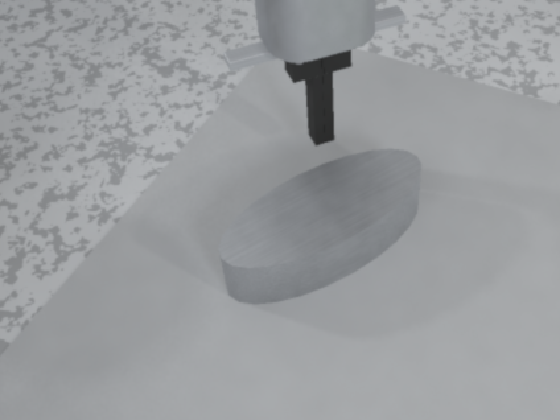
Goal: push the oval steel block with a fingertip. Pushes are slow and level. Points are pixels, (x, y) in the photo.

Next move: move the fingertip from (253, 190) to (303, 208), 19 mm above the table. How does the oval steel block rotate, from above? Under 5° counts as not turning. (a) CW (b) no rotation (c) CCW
b
